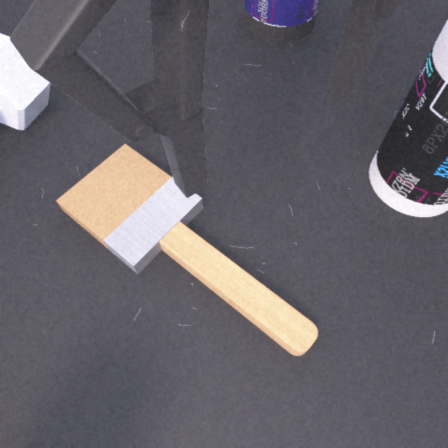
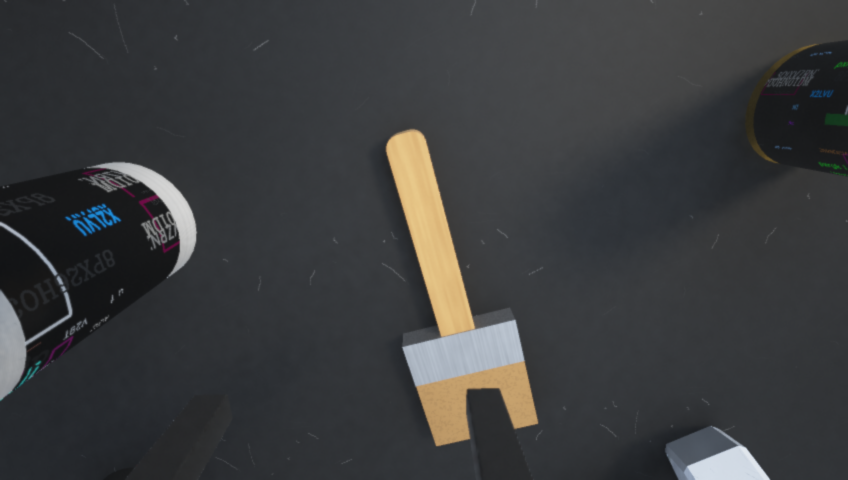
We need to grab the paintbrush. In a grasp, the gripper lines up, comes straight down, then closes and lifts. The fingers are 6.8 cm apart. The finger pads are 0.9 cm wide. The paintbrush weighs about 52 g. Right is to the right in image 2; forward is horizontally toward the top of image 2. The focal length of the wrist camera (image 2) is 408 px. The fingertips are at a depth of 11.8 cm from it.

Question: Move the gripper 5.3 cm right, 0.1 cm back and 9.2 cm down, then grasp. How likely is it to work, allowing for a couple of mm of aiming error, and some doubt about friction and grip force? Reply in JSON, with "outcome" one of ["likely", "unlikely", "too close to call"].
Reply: {"outcome": "likely"}

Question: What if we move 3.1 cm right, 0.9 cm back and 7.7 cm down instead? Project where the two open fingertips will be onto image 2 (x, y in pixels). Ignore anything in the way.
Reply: (369, 303) and (512, 300)

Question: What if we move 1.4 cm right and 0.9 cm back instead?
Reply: (284, 431) and (513, 426)

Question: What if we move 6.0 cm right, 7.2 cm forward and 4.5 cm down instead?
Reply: (432, 135) and (634, 132)
